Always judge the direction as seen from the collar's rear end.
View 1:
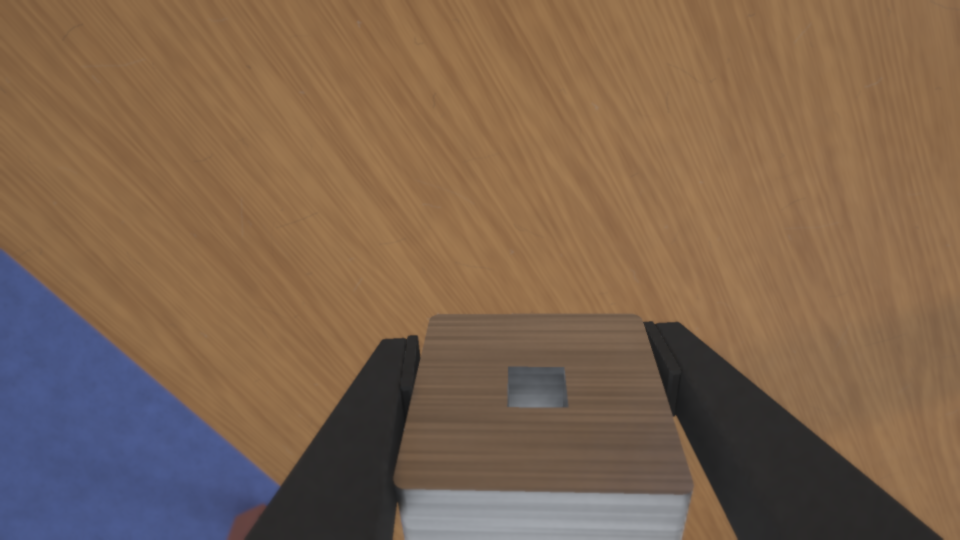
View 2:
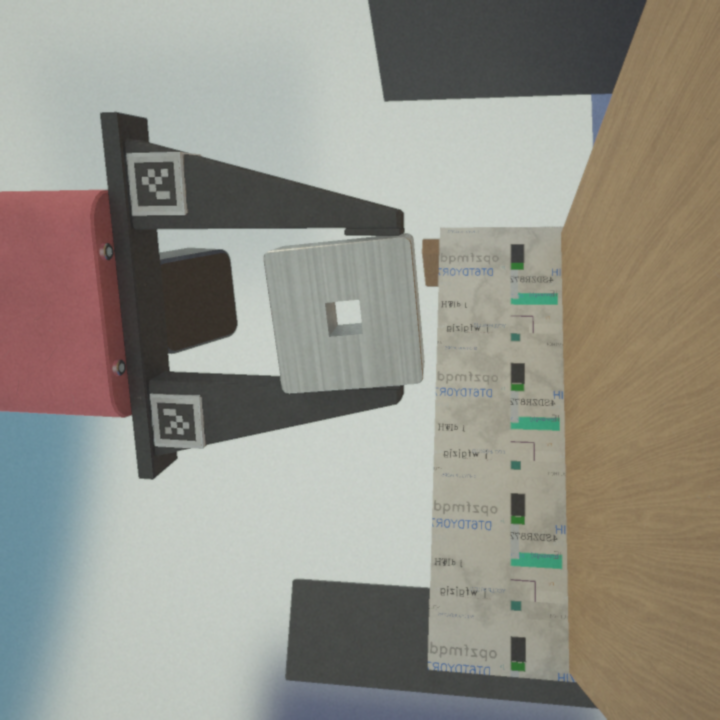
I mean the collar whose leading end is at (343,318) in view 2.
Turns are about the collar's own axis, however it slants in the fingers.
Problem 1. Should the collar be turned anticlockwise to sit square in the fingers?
Yes
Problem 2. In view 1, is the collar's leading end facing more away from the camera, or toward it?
Away
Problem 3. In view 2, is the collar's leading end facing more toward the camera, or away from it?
Toward
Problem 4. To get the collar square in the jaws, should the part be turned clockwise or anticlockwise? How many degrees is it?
Anticlockwise, 5°
